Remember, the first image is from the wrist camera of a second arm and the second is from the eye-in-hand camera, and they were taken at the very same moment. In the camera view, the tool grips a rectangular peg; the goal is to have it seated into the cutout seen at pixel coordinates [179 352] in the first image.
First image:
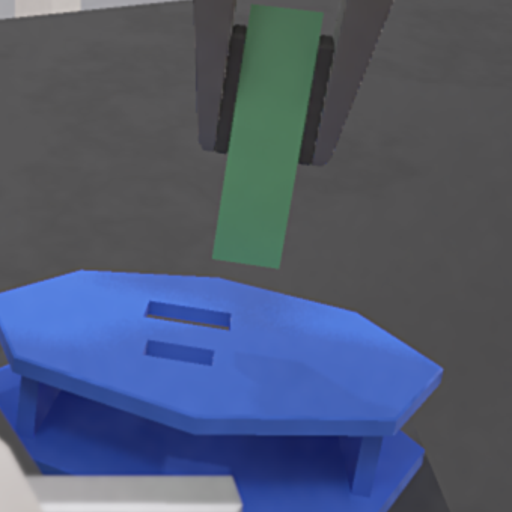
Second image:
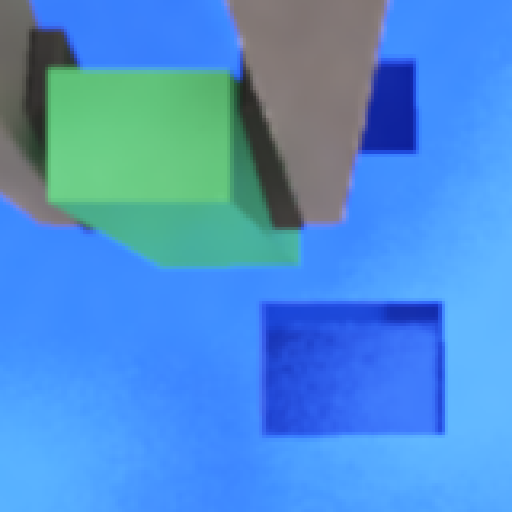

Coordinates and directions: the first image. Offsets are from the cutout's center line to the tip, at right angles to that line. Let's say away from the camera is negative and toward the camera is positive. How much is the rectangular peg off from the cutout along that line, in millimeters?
-12 mm
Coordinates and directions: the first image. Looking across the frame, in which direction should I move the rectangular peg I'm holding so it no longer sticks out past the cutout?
To the left.
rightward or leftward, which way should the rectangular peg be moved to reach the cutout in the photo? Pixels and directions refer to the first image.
leftward
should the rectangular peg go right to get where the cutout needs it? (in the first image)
no
